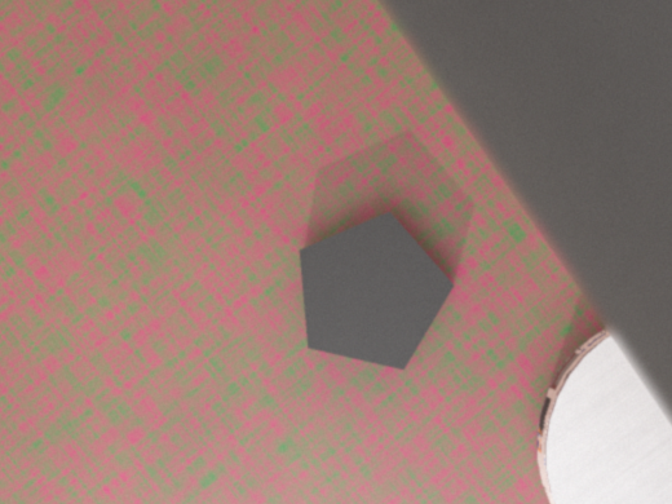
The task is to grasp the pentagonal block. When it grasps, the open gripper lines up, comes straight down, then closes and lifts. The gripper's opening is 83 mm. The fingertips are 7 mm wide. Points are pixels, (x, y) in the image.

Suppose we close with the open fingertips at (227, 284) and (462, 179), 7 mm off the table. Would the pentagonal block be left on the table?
No.
